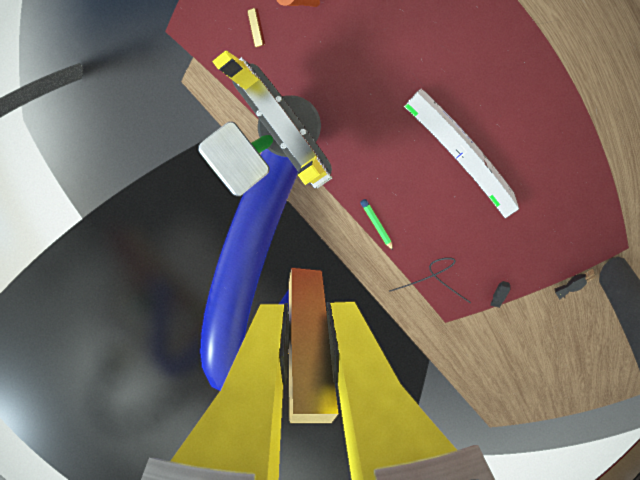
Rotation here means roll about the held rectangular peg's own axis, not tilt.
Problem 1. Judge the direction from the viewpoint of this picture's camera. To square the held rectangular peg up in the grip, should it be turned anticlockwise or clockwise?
Anticlockwise

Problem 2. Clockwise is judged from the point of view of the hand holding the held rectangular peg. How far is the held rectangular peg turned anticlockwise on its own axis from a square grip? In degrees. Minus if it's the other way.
-10.6

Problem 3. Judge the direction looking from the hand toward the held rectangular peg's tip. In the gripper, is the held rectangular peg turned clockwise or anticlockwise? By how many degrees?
10.6° clockwise
